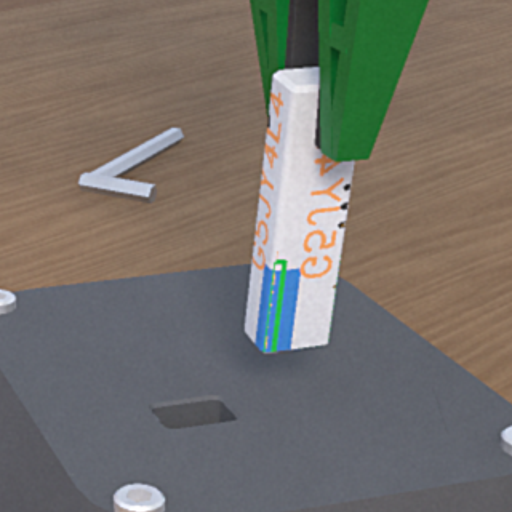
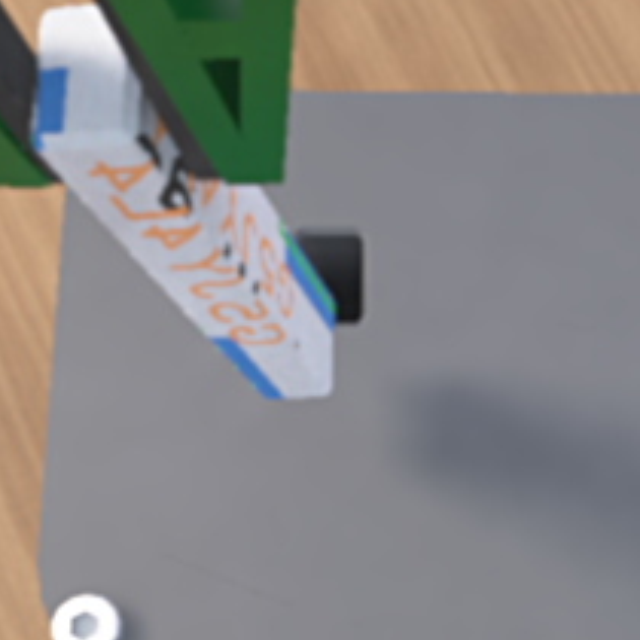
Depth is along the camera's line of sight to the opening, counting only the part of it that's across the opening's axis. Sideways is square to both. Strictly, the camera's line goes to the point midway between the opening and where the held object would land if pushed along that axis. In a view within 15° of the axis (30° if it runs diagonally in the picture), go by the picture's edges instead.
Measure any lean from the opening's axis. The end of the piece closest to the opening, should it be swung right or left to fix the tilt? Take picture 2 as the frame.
It should be swung left.
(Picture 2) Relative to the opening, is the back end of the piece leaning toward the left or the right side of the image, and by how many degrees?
Toward the left side, 6.9 degrees
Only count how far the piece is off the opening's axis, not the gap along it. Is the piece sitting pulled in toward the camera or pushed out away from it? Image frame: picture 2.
Pulled in toward the camera, 11 mm.
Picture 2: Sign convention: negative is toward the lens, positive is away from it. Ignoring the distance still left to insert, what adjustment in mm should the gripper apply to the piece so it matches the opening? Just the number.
11
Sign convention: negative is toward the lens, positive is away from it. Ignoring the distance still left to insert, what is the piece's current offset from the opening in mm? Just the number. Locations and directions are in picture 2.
-11
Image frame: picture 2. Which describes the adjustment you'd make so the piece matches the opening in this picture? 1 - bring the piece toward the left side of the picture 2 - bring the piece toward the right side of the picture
2
